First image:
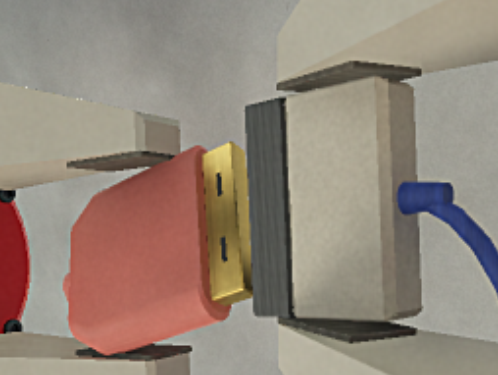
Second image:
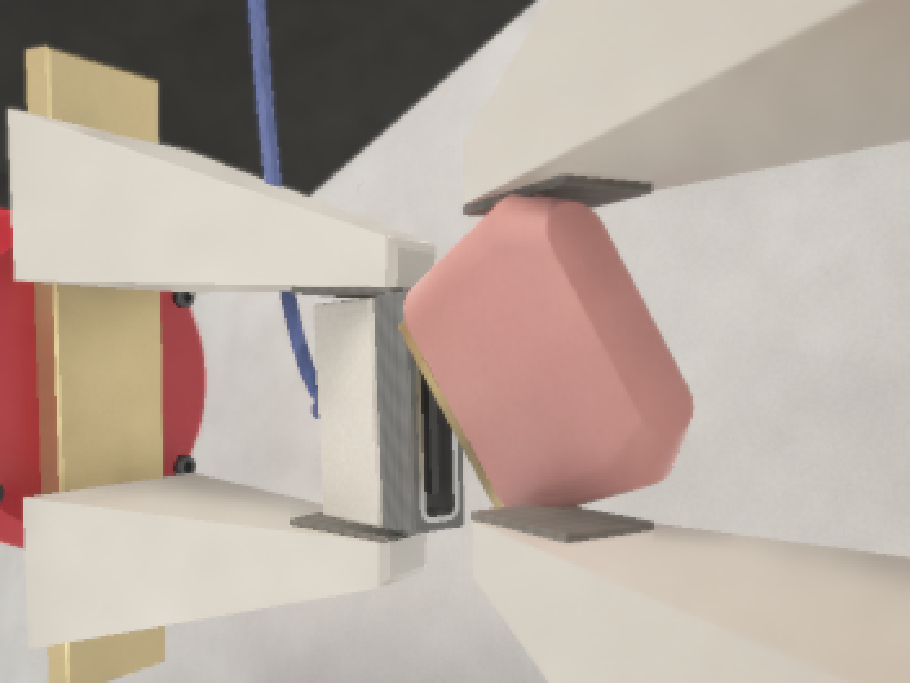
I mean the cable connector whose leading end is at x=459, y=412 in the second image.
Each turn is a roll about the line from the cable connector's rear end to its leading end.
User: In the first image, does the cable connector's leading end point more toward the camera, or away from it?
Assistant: Toward
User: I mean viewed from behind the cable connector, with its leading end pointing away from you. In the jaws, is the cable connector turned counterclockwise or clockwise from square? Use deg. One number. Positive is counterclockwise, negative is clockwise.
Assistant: +22
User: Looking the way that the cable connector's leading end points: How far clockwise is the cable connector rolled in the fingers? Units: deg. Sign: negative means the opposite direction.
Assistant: -22
